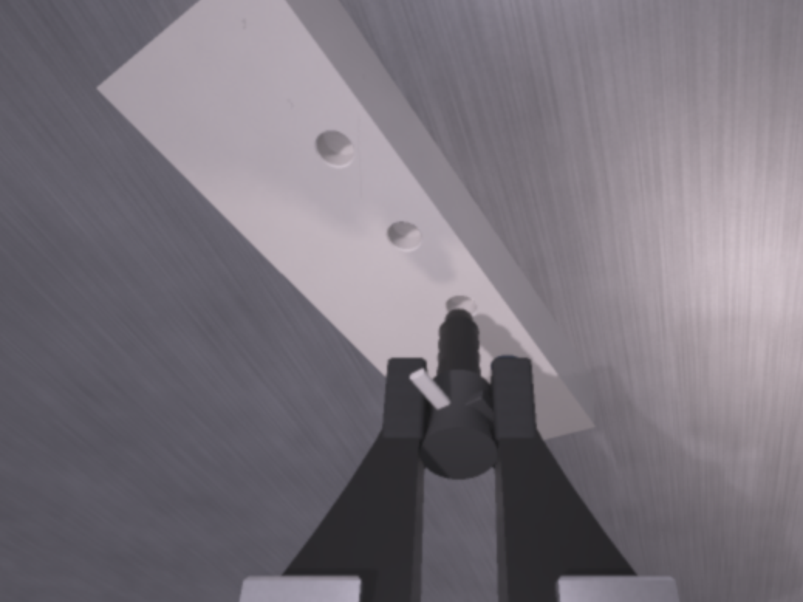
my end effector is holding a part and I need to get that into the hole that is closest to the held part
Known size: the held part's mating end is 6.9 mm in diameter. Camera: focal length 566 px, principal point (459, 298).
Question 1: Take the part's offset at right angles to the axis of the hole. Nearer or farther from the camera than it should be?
nearer
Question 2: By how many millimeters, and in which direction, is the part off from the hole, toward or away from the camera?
4 mm toward the camera
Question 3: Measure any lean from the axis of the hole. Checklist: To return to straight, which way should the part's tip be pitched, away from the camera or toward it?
The tip should be pitched 8.8° toward the camera.
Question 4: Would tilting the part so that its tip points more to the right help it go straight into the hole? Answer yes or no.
yes
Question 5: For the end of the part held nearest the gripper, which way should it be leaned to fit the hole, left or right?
left
